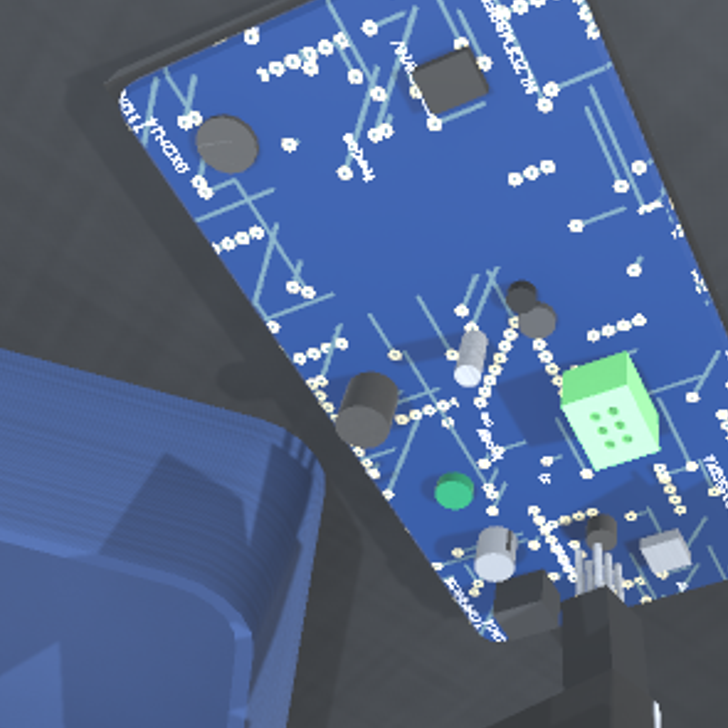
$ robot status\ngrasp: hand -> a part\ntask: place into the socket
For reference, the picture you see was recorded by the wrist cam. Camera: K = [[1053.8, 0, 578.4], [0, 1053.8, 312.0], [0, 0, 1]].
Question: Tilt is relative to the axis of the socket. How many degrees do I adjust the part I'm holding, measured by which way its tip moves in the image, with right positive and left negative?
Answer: 4°
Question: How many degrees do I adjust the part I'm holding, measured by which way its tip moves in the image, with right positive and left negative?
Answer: 4°
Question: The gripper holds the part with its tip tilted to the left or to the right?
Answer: The tip is tilted to the left.
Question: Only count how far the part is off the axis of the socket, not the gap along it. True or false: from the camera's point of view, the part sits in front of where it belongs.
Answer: False
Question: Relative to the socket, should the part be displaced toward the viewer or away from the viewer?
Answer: Toward the viewer
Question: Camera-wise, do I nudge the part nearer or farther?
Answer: nearer
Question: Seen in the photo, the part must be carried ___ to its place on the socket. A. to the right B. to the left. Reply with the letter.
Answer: A
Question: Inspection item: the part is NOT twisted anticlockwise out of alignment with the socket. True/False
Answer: False
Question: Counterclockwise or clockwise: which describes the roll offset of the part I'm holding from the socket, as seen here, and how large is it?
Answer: Counterclockwise, 7°.
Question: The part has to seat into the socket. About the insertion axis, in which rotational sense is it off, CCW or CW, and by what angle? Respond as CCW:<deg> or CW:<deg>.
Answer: CCW:7
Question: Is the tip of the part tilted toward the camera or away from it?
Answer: toward
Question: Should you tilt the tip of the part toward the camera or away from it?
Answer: away
